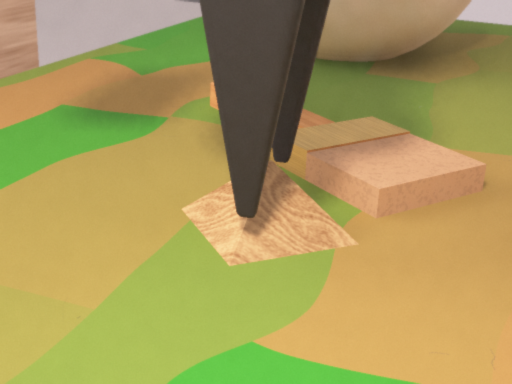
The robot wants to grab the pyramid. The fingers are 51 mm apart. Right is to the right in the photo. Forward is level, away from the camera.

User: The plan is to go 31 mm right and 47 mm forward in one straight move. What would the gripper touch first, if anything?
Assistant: The pyramid
